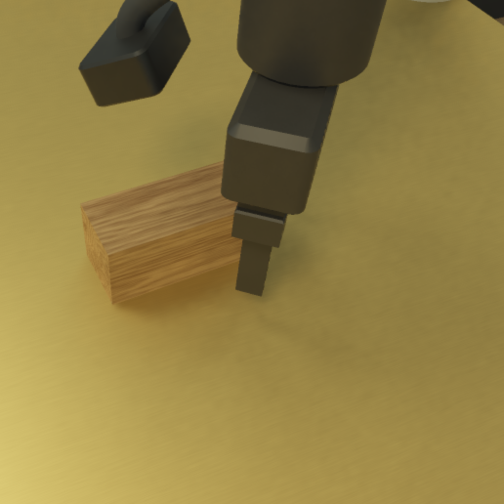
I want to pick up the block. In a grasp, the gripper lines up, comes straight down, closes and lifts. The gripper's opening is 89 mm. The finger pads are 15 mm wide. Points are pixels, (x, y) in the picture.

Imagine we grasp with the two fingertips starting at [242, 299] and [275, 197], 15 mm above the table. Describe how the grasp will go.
It slips out as the fingers close.
